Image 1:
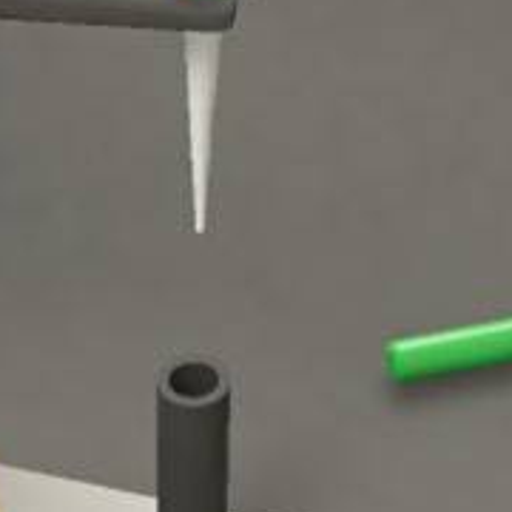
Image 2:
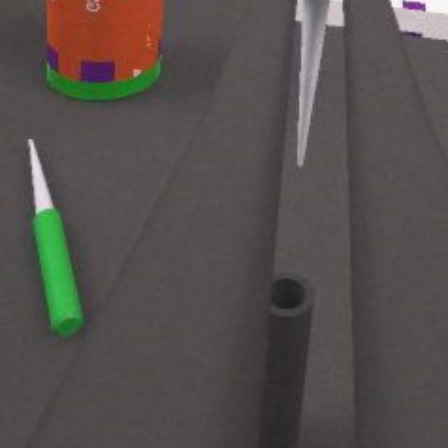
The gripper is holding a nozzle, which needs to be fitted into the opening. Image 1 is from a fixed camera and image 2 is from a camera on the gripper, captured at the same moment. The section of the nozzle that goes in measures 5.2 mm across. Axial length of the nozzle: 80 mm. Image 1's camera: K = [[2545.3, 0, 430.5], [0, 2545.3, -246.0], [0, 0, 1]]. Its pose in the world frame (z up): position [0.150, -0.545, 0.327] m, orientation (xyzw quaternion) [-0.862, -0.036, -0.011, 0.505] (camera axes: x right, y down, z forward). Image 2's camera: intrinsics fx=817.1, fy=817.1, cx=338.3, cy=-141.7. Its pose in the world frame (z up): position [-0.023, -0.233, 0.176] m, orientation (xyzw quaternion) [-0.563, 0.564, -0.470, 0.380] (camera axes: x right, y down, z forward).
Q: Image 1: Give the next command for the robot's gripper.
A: It's lined up and straight, so guide it straight in.
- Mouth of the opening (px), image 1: [193, 379]
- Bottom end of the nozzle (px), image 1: [200, 229]
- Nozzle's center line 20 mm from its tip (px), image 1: [201, 123]
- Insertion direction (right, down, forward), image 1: [-0.06, 0.87, 0.49]
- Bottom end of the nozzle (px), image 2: [299, 164]
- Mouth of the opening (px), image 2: [286, 293]
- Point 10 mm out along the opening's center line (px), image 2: [290, 253]
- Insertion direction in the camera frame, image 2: [-0.10, 0.96, 0.27]
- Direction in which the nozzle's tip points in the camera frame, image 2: [-0.10, 0.96, 0.27]
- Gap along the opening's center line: 30.4 mm
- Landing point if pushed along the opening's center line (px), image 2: [287, 291]
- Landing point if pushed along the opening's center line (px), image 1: [197, 380]
